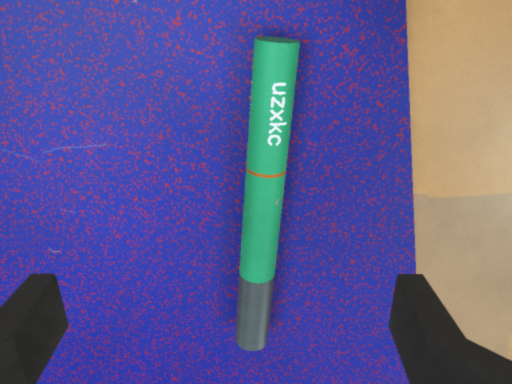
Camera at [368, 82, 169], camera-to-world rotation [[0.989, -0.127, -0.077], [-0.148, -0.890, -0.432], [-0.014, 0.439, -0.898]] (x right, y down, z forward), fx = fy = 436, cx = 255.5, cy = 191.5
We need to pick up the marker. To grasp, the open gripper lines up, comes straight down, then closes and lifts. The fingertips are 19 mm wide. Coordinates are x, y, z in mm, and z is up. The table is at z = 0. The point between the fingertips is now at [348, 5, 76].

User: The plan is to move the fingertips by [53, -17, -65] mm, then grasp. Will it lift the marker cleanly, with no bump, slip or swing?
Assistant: No.

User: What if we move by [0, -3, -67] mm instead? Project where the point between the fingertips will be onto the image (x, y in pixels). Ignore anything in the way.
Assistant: [239, 199]

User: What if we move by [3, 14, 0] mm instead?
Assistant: [227, 258]

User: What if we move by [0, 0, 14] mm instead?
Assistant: [222, 340]
